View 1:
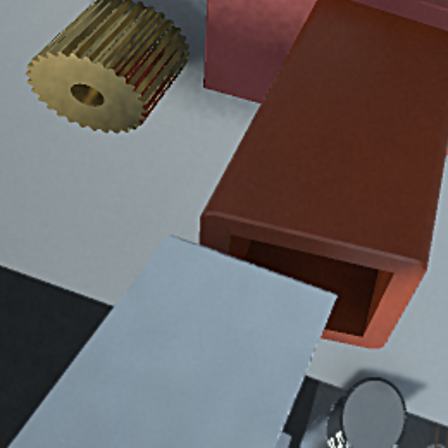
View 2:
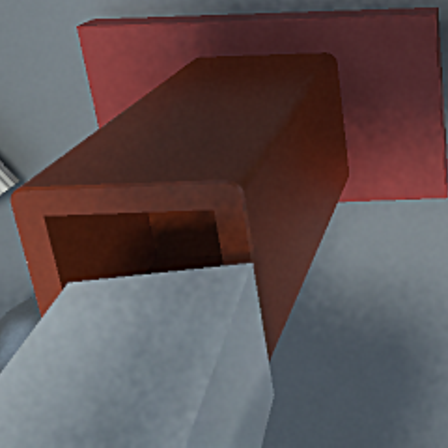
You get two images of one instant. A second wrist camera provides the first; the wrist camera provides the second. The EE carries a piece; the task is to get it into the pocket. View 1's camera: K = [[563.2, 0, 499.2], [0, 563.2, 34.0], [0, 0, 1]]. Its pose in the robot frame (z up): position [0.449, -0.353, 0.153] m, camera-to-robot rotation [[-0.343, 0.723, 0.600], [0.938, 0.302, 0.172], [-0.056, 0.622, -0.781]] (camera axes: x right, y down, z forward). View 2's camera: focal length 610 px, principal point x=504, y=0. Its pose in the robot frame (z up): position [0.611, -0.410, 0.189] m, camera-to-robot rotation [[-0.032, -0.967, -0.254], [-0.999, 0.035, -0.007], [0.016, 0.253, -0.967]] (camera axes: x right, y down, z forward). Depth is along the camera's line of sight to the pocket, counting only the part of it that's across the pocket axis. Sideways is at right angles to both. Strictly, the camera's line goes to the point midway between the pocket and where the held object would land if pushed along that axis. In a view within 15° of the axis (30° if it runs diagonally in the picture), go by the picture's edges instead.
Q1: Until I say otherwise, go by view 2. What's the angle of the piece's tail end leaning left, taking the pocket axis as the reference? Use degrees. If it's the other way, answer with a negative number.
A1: -7
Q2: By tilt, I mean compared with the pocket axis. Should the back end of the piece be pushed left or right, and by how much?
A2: Left, 7°
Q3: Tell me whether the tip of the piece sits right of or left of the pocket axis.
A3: Right
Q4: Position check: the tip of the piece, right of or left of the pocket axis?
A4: Right
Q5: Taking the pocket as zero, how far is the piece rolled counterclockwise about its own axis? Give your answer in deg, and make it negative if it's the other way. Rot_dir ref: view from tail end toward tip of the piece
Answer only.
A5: -1
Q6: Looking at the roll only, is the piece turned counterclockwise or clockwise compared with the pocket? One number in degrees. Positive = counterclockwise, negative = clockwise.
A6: -1
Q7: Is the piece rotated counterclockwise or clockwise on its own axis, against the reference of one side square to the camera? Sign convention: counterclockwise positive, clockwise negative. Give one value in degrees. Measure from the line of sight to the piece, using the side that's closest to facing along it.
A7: +28
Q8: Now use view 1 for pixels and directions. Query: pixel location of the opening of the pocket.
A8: x=303, y=291
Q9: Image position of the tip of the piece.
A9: x=246, y=304
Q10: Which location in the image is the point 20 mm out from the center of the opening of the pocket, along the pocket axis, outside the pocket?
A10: x=256, y=433
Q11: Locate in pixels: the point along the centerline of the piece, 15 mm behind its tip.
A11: x=185, y=415
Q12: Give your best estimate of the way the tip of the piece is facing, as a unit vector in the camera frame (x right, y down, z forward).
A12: [0.16, -0.55, 0.82]
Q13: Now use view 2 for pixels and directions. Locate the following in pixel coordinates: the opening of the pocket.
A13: x=144, y=284
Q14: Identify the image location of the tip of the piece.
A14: x=178, y=339
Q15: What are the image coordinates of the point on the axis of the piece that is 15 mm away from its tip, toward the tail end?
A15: x=132, y=438
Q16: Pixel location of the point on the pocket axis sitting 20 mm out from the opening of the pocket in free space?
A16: x=52, y=401
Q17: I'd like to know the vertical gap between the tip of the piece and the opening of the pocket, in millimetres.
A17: 5.9 mm
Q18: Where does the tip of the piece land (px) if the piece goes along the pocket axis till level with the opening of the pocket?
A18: x=197, y=309
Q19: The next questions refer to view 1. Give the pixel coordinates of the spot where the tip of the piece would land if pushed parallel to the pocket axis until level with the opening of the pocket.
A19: x=261, y=267
